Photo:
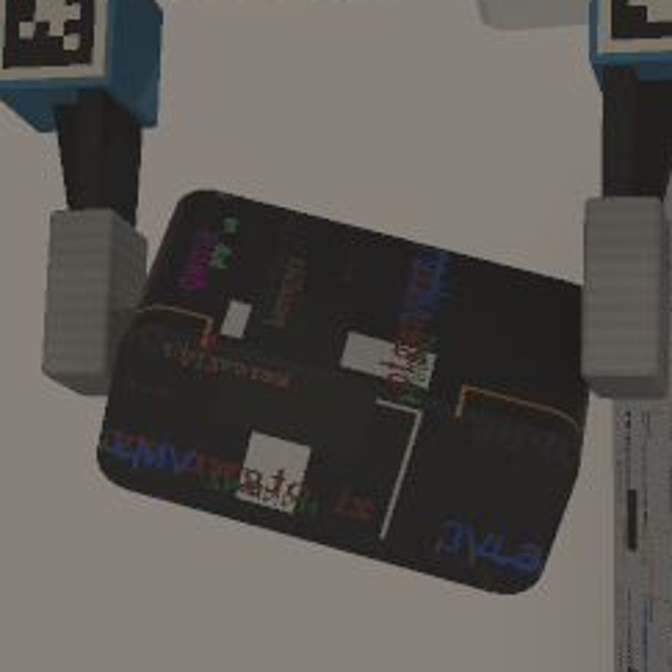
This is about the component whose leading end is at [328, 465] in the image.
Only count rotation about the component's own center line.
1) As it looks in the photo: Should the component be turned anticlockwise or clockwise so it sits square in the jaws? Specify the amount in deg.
19° anticlockwise
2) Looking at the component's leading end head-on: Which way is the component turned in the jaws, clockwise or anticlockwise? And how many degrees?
19° clockwise
